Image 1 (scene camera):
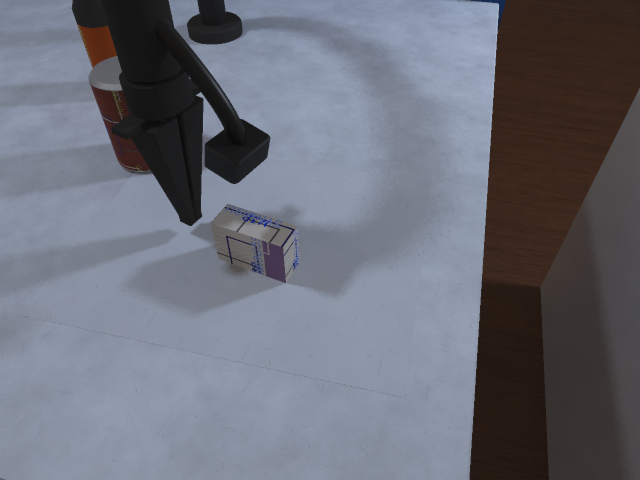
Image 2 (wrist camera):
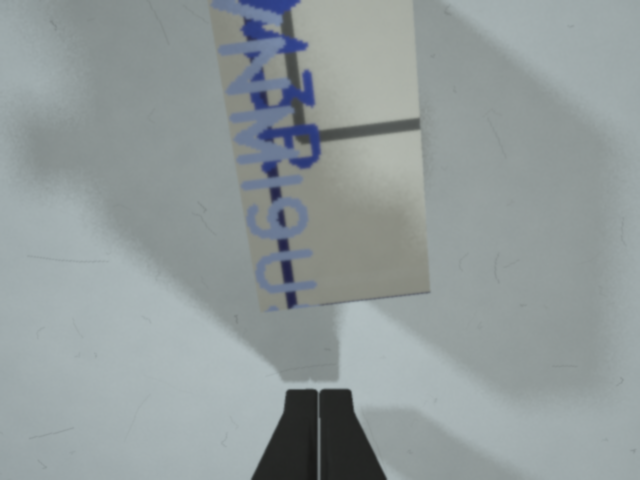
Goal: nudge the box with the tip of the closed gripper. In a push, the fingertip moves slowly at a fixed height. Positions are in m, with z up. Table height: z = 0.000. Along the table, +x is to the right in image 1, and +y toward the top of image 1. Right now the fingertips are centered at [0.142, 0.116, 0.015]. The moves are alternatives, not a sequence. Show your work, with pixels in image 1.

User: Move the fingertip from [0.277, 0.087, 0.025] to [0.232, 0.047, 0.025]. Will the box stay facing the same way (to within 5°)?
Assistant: Center of mass: [256, 243]
Path: [327, 232] to [277, 264]
Looking along the push, its line passes 0.034 m left of the center of mass.
Pushing on the left turns it clockwise.
Answer: No

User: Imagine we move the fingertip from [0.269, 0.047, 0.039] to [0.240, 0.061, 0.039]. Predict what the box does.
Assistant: Center of mass: [256, 243]
Path: [319, 252] to [285, 241]
The line of the push goes through the center of mass.
That leaves almost no lever to turn it.
Answer: It slides along with almost no turn.
